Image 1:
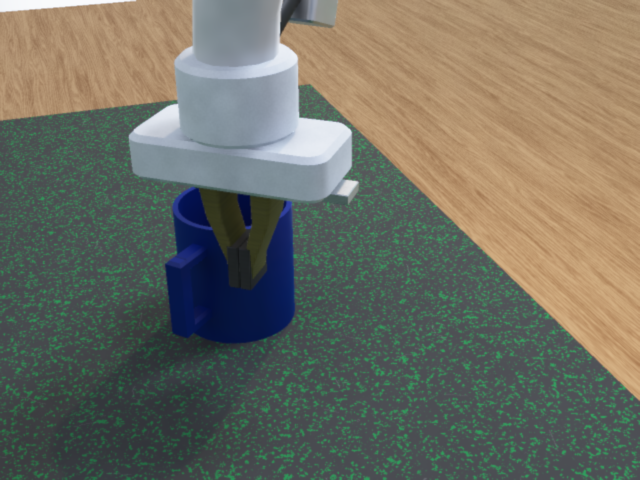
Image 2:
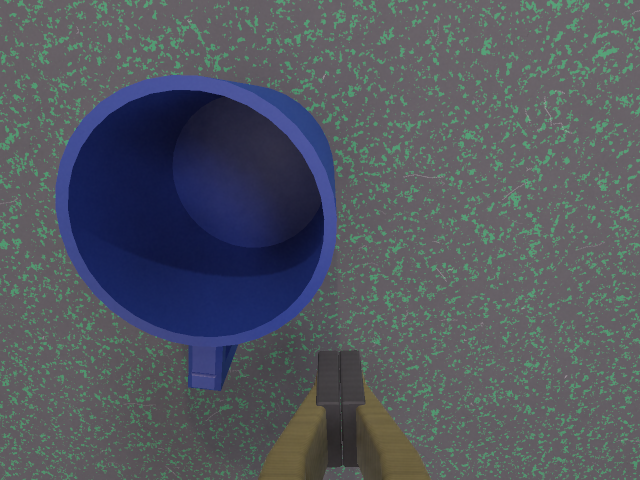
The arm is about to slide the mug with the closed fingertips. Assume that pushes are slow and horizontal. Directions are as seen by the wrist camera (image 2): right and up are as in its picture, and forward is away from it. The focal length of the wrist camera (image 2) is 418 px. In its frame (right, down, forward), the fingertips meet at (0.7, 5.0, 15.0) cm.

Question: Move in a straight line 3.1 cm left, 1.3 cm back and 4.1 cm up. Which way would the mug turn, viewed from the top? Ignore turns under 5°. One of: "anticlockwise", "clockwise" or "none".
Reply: none
